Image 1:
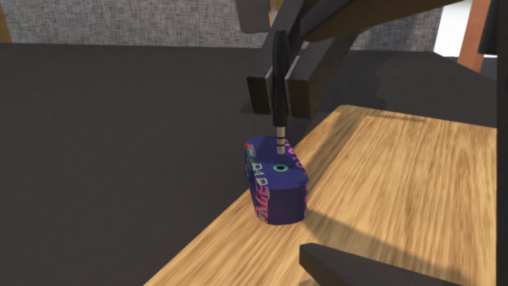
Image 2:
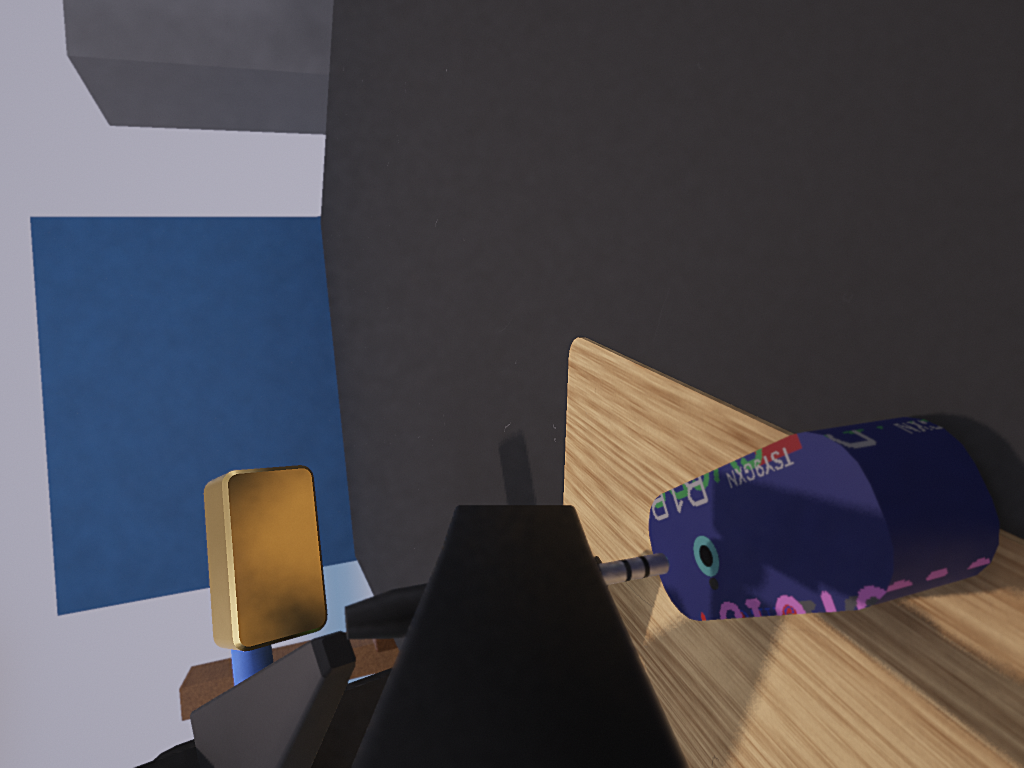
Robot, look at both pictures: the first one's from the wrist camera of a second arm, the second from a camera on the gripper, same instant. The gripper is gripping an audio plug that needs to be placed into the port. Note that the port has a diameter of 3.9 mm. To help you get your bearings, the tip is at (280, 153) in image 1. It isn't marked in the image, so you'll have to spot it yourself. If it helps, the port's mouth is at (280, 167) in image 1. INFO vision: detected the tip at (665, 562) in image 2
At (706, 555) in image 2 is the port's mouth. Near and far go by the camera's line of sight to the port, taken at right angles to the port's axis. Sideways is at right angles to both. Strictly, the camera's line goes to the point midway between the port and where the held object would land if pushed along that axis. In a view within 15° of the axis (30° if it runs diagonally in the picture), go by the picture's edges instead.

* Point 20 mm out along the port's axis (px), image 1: (282, 128)
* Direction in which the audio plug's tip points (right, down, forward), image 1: [0.03, 0.92, 0.40]
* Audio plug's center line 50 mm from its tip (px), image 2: (370, 618)
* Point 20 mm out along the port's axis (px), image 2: (605, 578)
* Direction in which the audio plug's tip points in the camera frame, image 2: [0.94, -0.06, 0.34]
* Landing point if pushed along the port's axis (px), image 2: (703, 554)
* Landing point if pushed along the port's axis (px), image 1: (280, 168)
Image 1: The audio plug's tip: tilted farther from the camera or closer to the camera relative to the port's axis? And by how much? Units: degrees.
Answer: Closer, 1.1°
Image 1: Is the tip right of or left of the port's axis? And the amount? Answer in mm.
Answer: 0 mm
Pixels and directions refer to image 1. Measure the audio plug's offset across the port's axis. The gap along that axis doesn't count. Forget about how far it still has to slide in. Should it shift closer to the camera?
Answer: No
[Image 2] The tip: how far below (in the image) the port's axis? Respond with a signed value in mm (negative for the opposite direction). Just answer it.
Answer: 0
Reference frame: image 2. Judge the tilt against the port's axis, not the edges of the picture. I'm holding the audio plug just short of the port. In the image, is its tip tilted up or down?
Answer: Down
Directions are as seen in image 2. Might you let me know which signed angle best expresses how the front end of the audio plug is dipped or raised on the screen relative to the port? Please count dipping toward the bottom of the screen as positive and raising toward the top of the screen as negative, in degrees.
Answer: +1.5°
